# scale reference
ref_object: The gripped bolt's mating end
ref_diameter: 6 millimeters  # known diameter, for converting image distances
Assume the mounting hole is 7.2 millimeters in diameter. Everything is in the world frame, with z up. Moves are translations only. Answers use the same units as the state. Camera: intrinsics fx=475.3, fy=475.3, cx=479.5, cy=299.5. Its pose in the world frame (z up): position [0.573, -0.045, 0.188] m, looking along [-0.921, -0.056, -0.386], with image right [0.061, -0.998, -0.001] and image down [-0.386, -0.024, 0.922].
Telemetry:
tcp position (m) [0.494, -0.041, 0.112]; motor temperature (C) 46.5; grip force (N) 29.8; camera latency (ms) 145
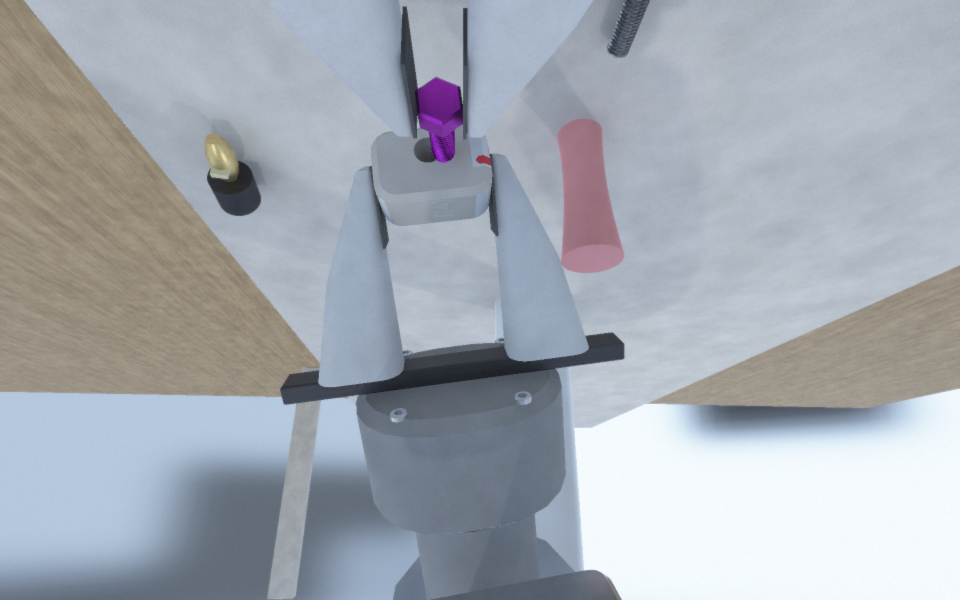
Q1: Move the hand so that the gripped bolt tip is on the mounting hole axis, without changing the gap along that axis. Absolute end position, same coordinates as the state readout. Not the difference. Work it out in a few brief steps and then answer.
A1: Now at [0.494, -0.041, 0.112]
Move by [0.000, 0.004, -0.001]
x: 0.494 + 0.000 = 0.494
y: -0.041 + 0.004 = -0.037
z: 0.112 - 0.001 = 0.111
So: [0.494, -0.037, 0.111]

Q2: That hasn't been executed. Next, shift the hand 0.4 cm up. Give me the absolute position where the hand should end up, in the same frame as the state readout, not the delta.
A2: [0.494, -0.041, 0.116]
